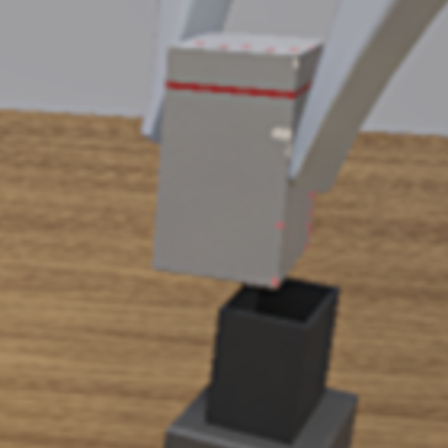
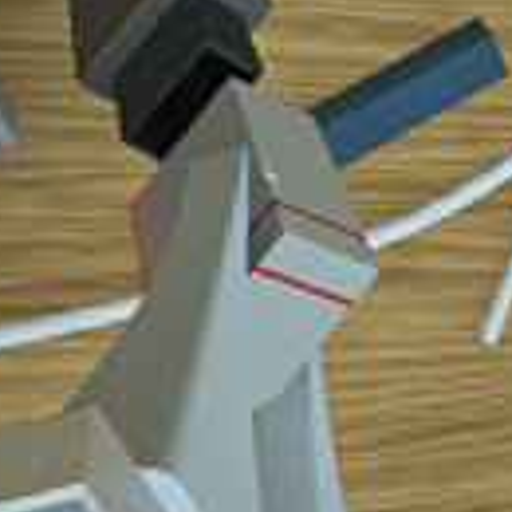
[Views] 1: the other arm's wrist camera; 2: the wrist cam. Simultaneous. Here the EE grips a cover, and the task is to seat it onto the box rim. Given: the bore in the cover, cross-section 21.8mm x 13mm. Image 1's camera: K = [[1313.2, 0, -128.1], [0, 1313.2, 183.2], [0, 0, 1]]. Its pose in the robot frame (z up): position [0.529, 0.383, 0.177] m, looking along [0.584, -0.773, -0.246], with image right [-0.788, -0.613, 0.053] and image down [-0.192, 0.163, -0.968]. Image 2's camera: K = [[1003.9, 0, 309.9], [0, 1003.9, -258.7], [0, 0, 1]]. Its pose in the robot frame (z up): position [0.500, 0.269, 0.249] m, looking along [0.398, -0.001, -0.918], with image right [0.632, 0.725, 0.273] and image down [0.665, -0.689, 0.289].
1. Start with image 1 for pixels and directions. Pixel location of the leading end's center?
(234, 258)

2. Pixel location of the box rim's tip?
(281, 297)

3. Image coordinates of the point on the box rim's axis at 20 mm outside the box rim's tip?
(302, 149)

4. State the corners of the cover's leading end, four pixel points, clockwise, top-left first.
(151, 270), (197, 231), (309, 246), (276, 289)

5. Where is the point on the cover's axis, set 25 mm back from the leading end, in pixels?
(249, 74)

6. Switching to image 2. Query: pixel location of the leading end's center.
(221, 158)

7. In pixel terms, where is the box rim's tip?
(193, 106)

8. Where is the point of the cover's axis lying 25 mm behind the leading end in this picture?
(264, 297)

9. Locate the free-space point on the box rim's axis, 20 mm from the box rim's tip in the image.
(219, 202)

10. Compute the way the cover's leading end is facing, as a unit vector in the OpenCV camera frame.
[-0.29, -0.33, 0.90]

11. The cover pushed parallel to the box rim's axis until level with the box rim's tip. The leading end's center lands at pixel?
(218, 145)

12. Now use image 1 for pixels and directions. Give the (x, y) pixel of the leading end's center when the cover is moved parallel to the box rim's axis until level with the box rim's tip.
(231, 279)

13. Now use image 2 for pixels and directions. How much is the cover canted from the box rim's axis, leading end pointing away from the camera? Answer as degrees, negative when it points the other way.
-3

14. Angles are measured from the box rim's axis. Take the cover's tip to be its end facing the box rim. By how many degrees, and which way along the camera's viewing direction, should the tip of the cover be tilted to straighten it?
3° away from the camera

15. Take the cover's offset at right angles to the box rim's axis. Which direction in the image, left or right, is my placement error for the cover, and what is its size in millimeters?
Right, 2.0 mm

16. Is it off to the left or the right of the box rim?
right

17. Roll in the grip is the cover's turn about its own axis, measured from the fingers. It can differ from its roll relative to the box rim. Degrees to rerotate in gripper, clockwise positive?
+32°

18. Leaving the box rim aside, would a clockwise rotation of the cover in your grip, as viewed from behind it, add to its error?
No

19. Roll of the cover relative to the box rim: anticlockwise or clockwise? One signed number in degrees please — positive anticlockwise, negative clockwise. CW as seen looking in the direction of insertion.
3

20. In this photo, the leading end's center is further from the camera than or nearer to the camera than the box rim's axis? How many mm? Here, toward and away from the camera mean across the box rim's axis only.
Further, 8.1 mm

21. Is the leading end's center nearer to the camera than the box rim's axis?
No
